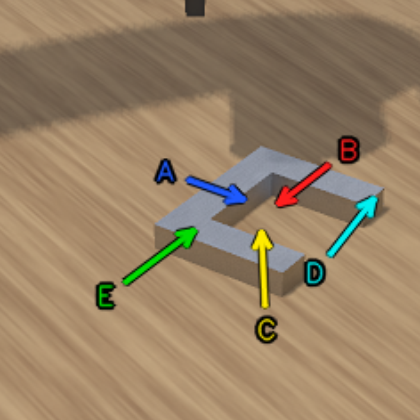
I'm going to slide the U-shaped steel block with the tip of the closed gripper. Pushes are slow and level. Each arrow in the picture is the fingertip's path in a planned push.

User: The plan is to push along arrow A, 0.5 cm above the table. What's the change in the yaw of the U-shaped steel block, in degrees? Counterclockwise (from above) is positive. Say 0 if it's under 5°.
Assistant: -8
